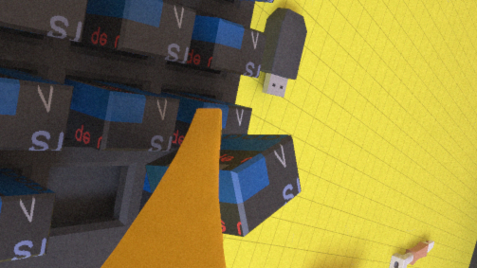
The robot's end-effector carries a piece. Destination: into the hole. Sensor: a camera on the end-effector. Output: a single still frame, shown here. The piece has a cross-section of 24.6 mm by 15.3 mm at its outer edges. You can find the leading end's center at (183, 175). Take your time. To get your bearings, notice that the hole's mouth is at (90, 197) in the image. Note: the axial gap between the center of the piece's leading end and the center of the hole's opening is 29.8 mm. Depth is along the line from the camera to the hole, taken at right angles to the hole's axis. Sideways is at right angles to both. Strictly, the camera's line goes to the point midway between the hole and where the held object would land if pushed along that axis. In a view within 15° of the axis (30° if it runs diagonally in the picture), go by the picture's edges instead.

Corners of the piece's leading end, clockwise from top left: (145, 167), (205, 137), (215, 183), (157, 217)
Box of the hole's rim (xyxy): [43, 166, 132, 232]
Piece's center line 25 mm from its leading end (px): (260, 181)
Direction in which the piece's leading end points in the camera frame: [-0.80, 0.00, 0.60]
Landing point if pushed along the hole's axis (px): (112, 148)
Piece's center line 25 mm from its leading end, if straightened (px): (257, 204)

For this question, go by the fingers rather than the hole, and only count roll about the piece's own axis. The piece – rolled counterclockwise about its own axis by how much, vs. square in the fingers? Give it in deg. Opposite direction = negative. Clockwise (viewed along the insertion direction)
-0.5

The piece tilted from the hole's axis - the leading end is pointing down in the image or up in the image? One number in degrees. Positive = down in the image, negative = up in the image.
11.3

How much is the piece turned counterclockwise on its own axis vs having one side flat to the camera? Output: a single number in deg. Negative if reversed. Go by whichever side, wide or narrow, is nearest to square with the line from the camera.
24.8

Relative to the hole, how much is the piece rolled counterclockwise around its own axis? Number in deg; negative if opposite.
19.6
